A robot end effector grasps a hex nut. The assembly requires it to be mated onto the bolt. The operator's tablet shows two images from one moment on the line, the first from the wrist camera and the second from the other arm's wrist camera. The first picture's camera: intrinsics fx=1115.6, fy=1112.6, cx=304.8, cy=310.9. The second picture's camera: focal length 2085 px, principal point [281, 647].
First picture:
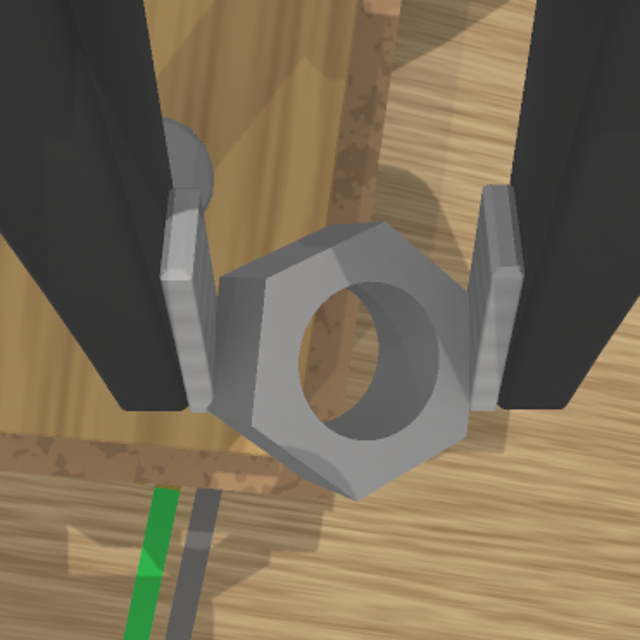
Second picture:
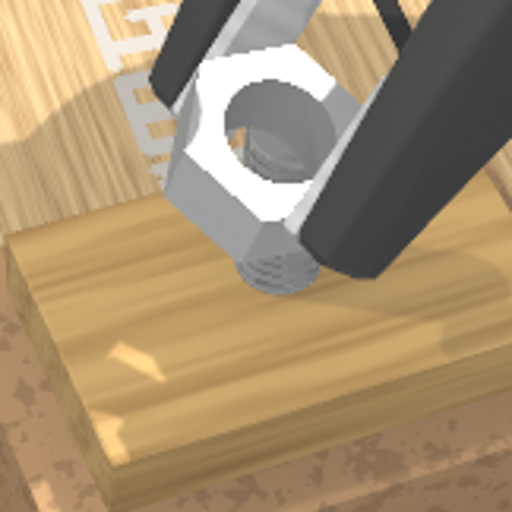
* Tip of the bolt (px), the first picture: [152, 178]
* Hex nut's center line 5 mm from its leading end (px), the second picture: [269, 151]
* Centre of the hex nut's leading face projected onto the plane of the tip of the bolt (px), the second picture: [246, 250]
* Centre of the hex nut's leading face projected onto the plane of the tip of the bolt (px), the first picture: [292, 331]

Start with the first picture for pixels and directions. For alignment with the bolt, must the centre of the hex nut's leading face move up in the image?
Yes

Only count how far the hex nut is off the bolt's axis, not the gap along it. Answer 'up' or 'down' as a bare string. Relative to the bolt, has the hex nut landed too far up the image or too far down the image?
down
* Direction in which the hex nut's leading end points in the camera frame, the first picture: [-0.42, -0.04, 0.90]

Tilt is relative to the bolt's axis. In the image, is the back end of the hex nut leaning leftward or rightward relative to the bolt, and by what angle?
Rightward, 15°

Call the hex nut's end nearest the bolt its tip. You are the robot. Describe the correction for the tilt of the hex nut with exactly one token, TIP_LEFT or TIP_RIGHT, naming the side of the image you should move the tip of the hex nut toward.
TIP_RIGHT
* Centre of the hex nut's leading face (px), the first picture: [315, 351]
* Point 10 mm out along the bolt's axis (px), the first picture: [158, 180]
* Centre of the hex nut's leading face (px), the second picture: [254, 178]
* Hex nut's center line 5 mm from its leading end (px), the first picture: [346, 357]
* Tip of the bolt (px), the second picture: [295, 128]

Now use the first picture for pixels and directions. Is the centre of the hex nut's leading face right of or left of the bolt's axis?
Right

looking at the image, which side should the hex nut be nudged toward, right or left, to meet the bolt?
left

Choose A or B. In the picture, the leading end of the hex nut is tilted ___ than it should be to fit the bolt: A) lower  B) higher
A

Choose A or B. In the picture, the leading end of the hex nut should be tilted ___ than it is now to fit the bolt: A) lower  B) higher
B
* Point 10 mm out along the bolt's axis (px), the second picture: [304, 56]
